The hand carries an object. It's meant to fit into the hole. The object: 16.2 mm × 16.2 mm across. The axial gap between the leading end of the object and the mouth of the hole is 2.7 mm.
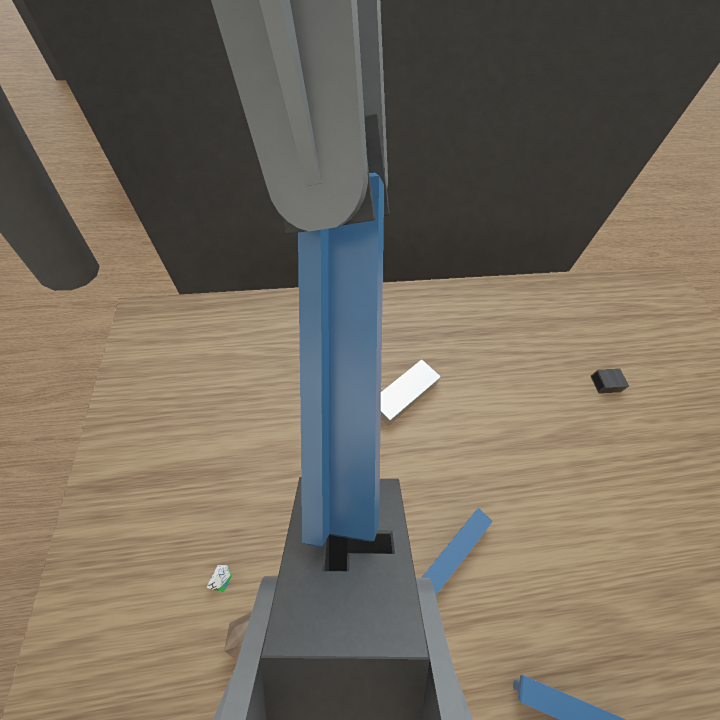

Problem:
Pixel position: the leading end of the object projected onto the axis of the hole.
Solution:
(359, 533)

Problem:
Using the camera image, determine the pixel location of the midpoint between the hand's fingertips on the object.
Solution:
(341, 223)

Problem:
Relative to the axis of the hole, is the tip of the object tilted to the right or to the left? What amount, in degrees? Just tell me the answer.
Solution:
right, 1°

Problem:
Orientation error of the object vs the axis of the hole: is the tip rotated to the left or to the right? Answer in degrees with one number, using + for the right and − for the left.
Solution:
1

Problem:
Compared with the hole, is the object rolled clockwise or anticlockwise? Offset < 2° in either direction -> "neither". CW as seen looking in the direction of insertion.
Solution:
clockwise

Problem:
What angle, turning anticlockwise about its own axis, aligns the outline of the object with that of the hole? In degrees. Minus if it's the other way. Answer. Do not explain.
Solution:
15

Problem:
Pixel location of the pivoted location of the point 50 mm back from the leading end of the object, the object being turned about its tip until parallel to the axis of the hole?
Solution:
(348, 343)

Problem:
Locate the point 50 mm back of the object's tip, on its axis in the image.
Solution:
(345, 333)

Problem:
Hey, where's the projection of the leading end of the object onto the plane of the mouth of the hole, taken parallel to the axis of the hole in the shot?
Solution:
(344, 540)

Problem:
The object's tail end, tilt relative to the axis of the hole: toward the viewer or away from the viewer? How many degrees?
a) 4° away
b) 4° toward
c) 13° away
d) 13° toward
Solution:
c

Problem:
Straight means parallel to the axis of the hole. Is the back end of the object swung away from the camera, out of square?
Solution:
Yes

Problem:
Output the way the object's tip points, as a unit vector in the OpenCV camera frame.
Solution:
[-0.01, 0.99, 0.13]

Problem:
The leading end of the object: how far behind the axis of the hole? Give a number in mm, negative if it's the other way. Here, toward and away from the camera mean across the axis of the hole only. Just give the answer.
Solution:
0.1

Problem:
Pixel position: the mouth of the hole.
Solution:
(359, 541)
